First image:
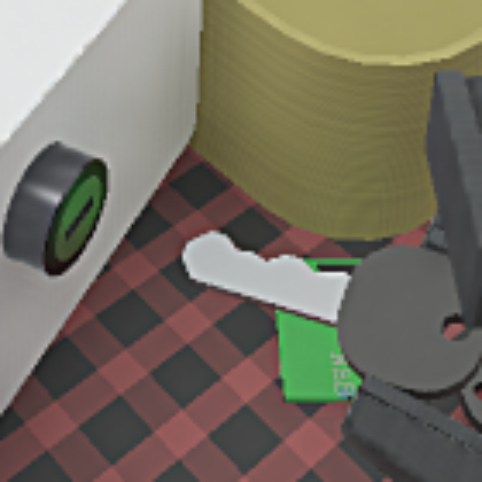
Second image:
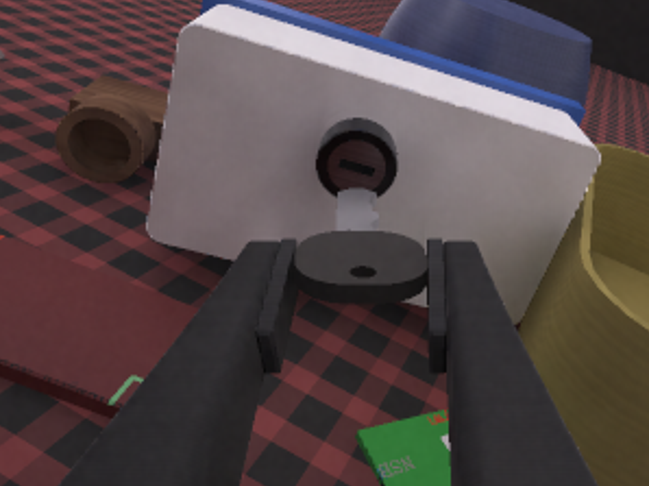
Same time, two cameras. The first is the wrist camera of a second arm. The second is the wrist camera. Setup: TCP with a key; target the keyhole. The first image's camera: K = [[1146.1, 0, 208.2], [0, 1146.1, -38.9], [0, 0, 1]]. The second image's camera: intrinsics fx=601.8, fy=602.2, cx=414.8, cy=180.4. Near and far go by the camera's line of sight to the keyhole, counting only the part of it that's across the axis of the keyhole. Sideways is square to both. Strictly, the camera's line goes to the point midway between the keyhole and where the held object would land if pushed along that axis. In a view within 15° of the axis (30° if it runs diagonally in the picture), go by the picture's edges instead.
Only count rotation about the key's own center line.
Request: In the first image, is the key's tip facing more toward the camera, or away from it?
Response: Away
